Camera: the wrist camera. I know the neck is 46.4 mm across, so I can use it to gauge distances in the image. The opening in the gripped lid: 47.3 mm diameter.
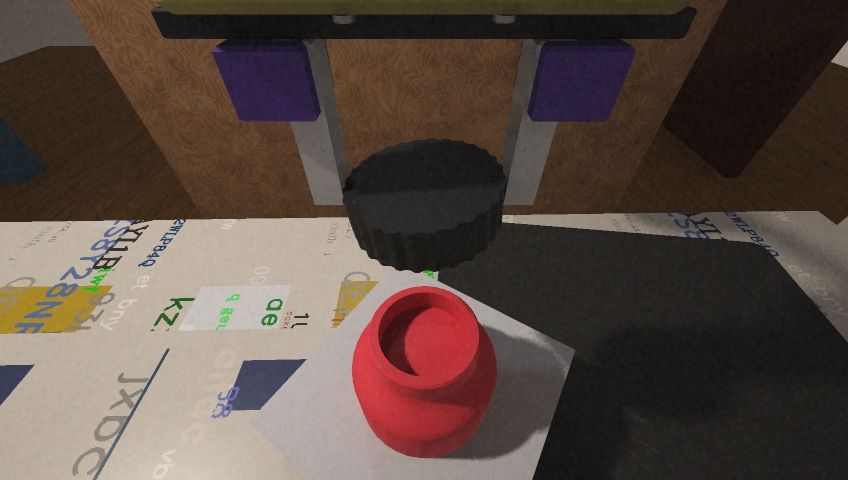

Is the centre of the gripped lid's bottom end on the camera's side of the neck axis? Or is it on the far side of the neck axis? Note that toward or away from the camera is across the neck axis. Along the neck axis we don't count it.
Far side
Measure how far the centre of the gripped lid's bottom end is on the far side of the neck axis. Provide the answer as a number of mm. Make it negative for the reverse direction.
21
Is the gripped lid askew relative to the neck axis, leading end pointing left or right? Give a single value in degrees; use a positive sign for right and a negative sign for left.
6
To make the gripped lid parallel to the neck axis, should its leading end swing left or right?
Left
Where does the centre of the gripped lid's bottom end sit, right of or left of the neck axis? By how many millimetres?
Right, 1 mm
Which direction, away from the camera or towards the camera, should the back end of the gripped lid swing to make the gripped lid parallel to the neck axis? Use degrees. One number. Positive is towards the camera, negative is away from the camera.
0
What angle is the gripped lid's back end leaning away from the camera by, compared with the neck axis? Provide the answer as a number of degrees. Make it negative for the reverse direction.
0
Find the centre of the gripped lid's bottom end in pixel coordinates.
[427, 215]
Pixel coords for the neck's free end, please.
[424, 330]
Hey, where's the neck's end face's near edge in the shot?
[424, 385]
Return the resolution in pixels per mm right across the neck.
2.4
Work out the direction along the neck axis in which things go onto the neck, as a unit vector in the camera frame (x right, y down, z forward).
[0.00, 0.71, 0.71]
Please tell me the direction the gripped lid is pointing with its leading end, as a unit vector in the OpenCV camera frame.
[0.11, 0.71, 0.70]
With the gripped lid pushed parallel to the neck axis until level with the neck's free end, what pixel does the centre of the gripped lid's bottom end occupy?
[426, 289]
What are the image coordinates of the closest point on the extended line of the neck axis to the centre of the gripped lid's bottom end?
[424, 258]
